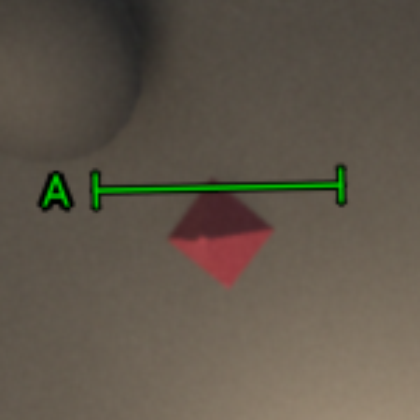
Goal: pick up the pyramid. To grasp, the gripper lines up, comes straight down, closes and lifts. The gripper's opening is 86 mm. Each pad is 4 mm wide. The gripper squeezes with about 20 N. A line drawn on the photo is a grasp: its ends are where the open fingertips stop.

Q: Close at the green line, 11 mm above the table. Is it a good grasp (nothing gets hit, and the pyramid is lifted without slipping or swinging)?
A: No.
